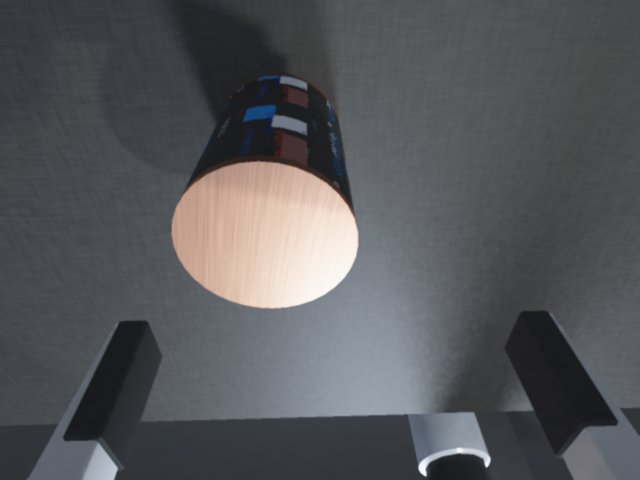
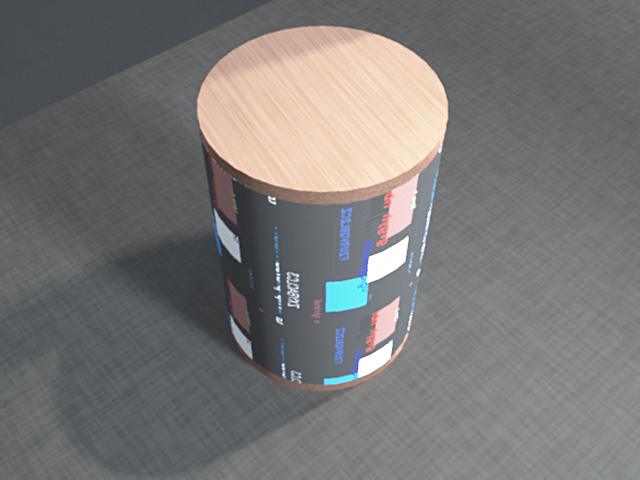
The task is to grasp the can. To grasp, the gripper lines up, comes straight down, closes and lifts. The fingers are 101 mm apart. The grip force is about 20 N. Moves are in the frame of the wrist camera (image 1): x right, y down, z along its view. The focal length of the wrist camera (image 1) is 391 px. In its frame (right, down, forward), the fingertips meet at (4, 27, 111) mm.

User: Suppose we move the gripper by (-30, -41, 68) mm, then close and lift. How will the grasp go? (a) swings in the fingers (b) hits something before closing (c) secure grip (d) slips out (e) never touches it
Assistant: c

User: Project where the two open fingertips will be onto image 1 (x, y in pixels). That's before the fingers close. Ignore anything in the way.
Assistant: (152, 210) and (373, 206)

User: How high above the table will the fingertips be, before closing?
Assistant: 83 mm

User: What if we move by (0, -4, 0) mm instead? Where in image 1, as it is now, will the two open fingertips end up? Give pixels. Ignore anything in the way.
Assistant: (156, 323) and (510, 315)

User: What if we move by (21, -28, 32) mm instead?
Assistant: (251, 239) and (526, 233)

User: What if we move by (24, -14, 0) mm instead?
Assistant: (242, 289) and (596, 281)

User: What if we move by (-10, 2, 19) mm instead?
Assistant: (150, 330) and (453, 323)

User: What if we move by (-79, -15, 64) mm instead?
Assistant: (40, 268) and (266, 263)

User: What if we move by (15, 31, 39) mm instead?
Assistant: (238, 393) and (499, 386)
